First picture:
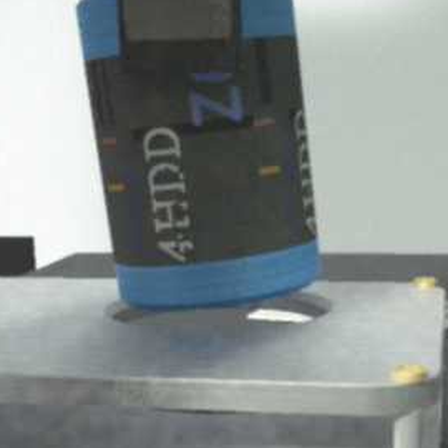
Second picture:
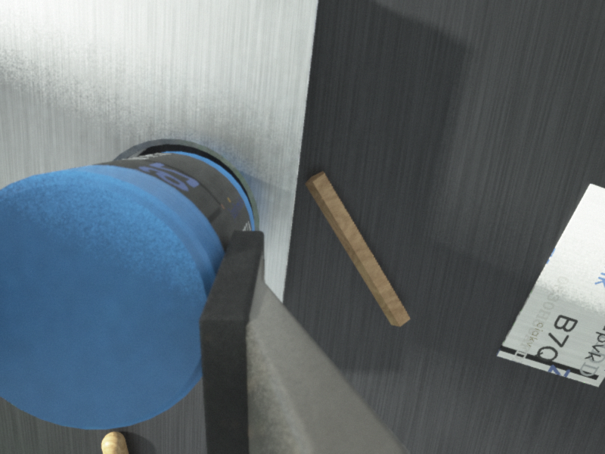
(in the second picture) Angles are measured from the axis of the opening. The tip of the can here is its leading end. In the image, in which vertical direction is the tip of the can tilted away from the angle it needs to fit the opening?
Down
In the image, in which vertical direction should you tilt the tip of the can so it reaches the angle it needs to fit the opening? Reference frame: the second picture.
Up
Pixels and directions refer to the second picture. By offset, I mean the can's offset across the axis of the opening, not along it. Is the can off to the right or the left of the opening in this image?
The right
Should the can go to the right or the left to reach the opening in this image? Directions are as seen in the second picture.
The left
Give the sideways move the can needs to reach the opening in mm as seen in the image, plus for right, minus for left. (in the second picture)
-2 mm
